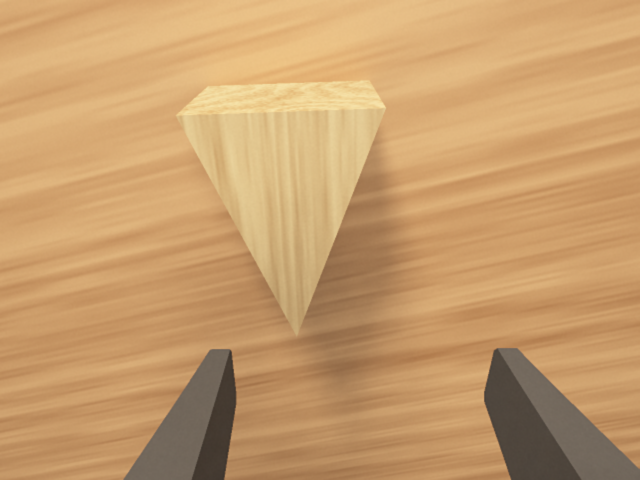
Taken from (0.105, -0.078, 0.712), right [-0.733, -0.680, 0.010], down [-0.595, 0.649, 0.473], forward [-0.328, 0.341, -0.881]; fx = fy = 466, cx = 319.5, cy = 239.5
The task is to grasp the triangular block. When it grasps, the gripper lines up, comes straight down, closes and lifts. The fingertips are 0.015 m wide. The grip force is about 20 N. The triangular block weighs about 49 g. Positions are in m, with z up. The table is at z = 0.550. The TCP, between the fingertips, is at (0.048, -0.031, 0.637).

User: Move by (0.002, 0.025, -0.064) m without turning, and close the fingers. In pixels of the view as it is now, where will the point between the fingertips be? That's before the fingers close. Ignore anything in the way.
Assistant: (291, 278)

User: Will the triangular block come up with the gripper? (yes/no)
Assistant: yes

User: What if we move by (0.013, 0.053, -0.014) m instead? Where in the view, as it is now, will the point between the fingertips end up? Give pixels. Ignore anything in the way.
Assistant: (183, 417)
